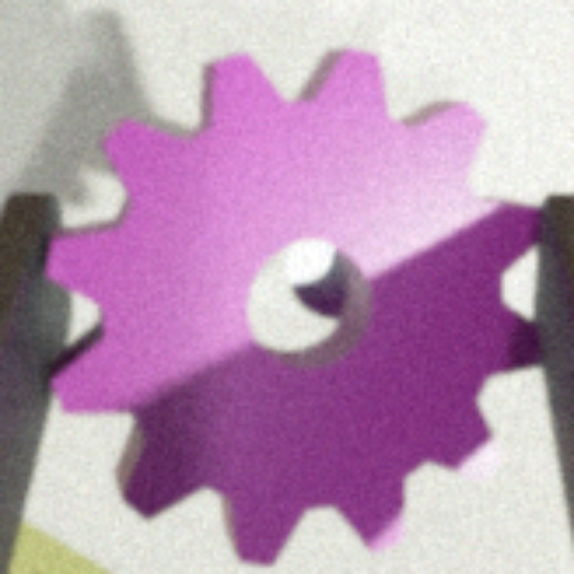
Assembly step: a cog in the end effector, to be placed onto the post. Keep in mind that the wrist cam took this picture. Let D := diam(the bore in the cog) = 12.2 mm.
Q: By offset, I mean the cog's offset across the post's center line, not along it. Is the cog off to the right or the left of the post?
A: It's off to the left.

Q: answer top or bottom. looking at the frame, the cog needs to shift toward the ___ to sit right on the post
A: bottom

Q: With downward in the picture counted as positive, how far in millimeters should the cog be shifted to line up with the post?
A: +0.7 mm

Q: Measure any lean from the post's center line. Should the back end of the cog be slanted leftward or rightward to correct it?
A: It should be slanted leftward.

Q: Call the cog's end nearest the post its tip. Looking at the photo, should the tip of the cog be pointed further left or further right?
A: It should be pointed further right.

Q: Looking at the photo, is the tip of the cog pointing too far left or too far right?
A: It's pointing too far left.
